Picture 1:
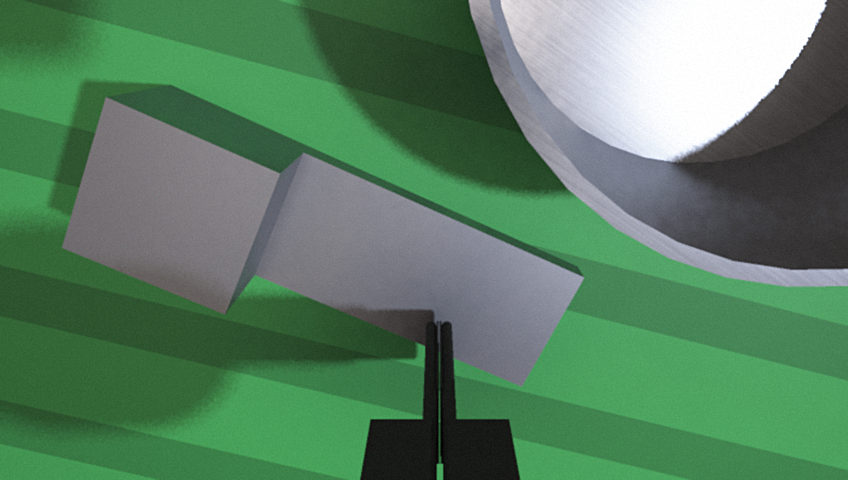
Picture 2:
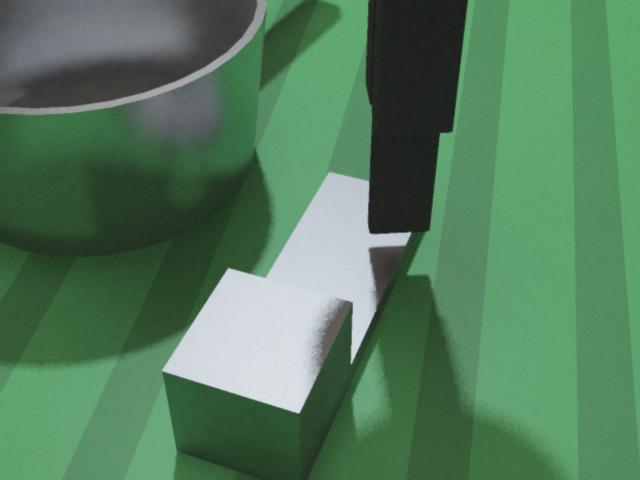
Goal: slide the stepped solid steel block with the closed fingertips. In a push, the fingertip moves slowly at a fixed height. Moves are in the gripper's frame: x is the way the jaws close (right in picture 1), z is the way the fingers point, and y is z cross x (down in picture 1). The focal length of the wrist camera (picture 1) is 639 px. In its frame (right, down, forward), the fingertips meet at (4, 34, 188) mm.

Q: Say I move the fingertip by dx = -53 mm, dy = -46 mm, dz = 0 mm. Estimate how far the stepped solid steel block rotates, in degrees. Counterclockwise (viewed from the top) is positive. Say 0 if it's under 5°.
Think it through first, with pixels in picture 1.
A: The push goes from (439, 354) to (244, 203).
In picture 1, it goes mostly left.
The center of mass is at (278, 221). Projected to the push's height, it's at (275, 225).
The push's line passes through the center of mass.
Pushing left, through the center of mass, slides it with almost no turn.
Answer: 0

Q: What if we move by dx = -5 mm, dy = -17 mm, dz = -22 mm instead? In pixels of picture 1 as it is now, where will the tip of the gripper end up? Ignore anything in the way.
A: (417, 335)

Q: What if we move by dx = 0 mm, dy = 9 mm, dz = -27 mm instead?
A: (439, 436)

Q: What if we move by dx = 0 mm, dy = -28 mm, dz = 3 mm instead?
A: (438, 262)
